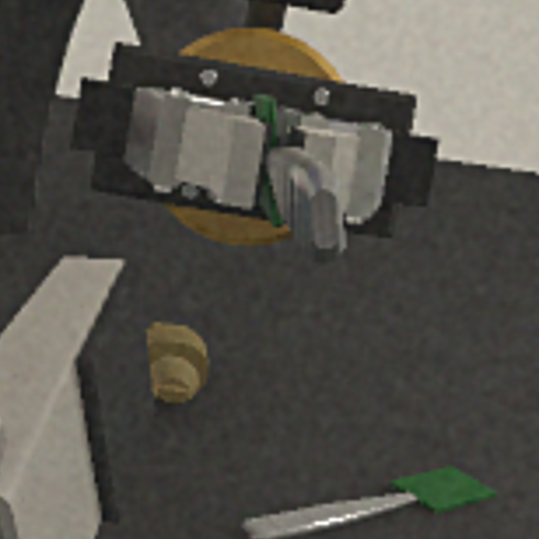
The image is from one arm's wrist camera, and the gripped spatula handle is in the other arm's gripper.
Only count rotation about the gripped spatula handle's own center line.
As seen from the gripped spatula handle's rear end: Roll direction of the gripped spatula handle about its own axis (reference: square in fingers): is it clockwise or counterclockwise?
Clockwise

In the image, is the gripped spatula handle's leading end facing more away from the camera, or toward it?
Toward

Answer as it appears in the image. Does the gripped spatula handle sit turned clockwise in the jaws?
No

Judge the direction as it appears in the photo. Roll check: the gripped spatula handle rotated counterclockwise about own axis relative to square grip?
Yes

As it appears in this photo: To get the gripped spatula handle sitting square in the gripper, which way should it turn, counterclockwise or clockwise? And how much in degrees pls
Clockwise, 14°
